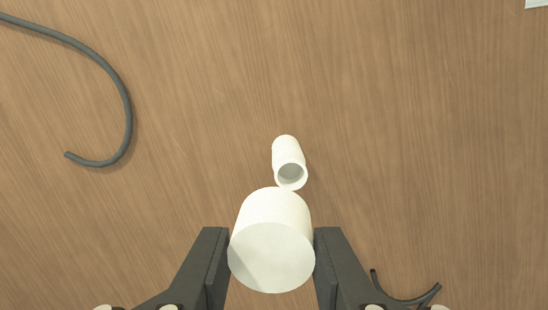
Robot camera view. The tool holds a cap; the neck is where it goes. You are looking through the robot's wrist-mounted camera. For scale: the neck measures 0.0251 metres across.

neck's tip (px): [291, 175]
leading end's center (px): [274, 218]
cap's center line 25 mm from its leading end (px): [270, 256]
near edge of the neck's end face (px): [289, 160]
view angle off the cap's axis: 33°
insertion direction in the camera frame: [0.00, -0.30, 0.95]
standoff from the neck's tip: 80.2 mm
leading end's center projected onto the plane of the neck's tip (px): [273, 163]
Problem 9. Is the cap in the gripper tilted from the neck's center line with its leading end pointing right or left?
right
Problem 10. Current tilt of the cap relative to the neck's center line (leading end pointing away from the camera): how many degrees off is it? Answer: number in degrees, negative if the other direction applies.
-3
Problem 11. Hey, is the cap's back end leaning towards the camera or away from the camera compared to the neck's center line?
away
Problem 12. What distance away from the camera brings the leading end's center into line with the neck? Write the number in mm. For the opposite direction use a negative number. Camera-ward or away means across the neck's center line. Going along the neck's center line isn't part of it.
+11.4
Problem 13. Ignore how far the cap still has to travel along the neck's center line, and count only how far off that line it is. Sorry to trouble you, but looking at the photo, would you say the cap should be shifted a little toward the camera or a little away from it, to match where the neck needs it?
away
